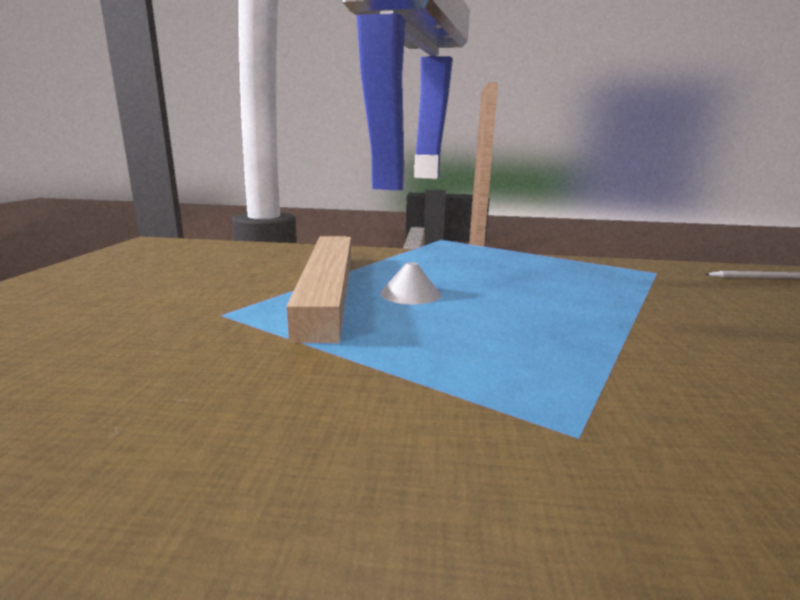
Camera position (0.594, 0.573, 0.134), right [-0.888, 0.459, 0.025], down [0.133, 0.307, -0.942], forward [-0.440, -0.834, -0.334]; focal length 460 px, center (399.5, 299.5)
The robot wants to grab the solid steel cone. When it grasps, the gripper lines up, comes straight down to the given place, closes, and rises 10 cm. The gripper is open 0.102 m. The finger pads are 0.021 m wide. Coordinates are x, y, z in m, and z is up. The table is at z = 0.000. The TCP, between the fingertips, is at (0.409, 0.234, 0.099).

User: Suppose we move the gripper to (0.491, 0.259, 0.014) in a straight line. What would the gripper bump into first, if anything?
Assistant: The wooden bar
